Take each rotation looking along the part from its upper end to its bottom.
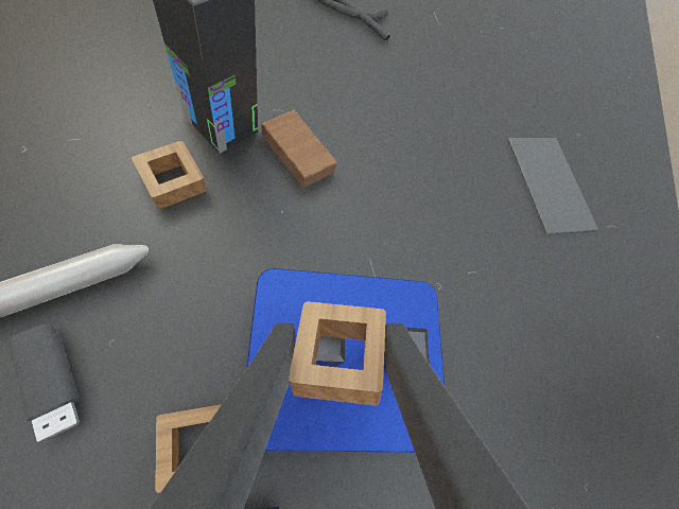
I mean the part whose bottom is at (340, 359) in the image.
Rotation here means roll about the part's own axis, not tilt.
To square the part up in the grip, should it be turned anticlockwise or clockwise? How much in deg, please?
anticlockwise, 6°

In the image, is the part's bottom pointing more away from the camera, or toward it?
away
